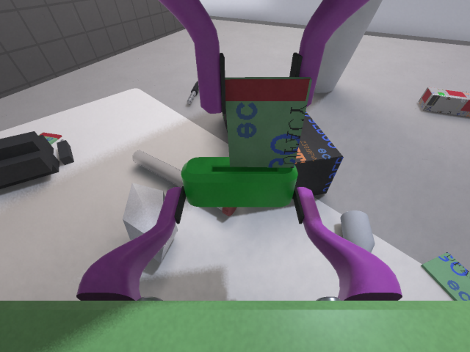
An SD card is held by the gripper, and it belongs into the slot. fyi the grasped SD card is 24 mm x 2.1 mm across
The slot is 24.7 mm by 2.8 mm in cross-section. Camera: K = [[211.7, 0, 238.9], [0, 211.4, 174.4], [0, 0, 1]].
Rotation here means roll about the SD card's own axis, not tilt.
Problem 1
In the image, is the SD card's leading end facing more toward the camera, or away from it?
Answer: away
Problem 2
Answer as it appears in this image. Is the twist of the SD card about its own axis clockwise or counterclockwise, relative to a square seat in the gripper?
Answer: clockwise
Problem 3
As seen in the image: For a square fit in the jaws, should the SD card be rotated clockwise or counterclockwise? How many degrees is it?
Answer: counterclockwise, 10 deg
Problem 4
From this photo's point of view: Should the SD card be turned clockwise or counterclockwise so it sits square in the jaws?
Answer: counterclockwise
